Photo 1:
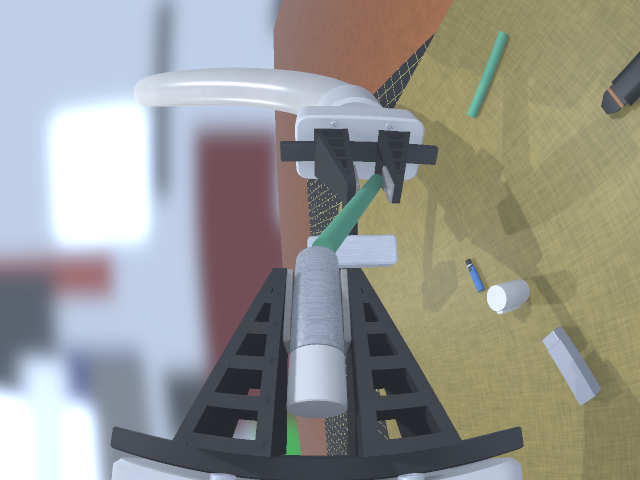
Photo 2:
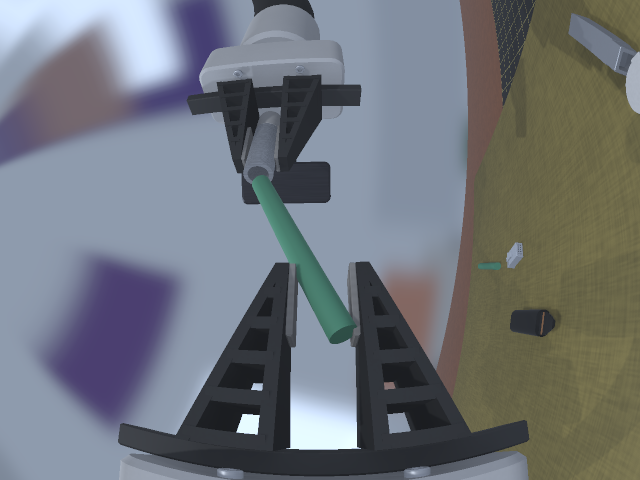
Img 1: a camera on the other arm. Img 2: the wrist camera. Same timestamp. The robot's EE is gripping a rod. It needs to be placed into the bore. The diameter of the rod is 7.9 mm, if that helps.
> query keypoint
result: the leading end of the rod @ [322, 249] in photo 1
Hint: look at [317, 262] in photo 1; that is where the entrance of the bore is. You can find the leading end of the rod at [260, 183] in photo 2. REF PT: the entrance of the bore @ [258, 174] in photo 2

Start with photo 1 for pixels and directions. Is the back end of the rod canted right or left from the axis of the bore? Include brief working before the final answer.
Tip at [322, 249]
50 mm back along its center line: [363, 197]
If it were straight, that would be at [321, 178]
The difference has a component of 42.4 px right
At about 2.14 px/mm, that's 42.4 / 2.14 = 19.8 mm
Its back end leans asin(19.8 / 50) = 23° that way, so its tip points left
So: right
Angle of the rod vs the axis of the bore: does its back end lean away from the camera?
yes
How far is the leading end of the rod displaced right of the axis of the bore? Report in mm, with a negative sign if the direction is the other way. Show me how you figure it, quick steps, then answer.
Tip at [322, 249], bore at [317, 262]
Gap along the axis ≈ 5.2 mm
Pushed straight in, it lands at [323, 260]
Its miss has a component of 6.0 px right
Scale that way ≈ 3.16 px/mm
Offset = 6.0 / 3.16 = 1.9 mm
So: 1.9
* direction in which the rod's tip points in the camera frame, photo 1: [-0.40, 0.45, -0.80]
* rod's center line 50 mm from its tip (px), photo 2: [303, 262]
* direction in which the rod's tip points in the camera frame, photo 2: [-0.39, -0.61, 0.69]
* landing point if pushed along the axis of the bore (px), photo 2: [262, 175]
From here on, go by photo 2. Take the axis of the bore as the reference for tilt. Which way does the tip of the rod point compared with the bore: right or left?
Left
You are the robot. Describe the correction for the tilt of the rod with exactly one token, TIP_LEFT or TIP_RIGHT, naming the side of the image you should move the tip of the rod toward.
TIP_RIGHT
